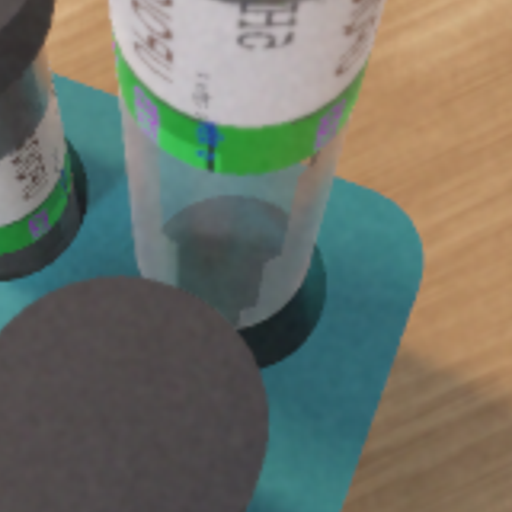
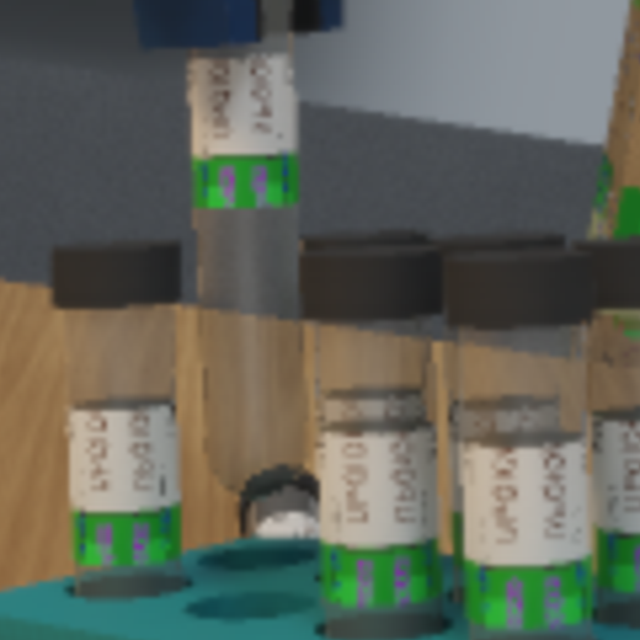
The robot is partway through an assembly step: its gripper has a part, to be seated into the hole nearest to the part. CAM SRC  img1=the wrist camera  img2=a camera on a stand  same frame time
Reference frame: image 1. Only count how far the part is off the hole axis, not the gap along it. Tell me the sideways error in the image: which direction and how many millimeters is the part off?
Left, 2 mm

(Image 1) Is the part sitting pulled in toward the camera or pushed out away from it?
Pulled in toward the camera, 2 mm.
